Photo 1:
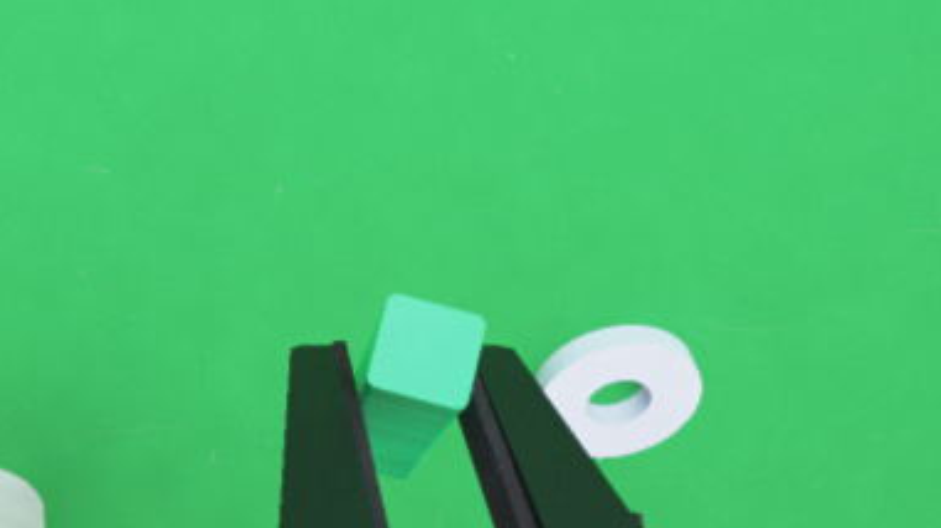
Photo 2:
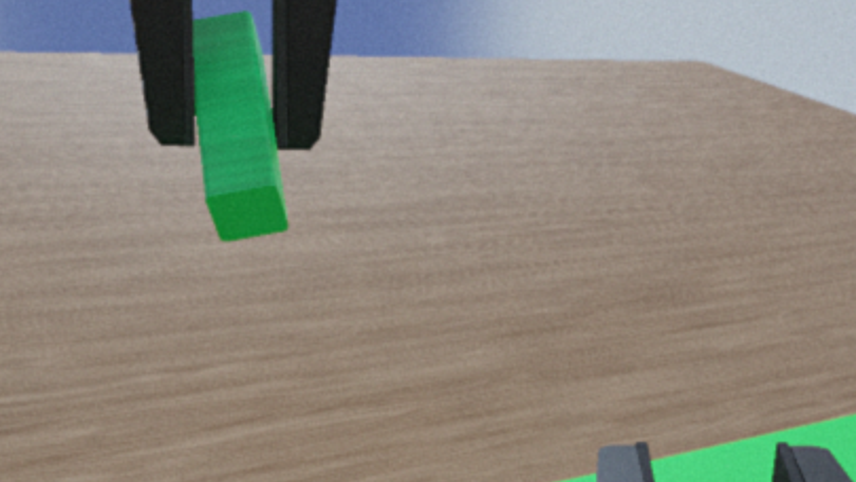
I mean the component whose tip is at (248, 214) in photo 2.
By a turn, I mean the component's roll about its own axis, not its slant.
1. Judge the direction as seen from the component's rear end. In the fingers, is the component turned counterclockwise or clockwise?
Clockwise
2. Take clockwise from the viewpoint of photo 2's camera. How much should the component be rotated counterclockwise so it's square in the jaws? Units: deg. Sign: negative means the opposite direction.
-16
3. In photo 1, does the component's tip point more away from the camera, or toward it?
Away
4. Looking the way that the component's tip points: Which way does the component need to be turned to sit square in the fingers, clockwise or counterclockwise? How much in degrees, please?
16° counterclockwise
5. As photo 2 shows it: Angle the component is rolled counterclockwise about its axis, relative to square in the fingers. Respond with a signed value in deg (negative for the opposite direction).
16
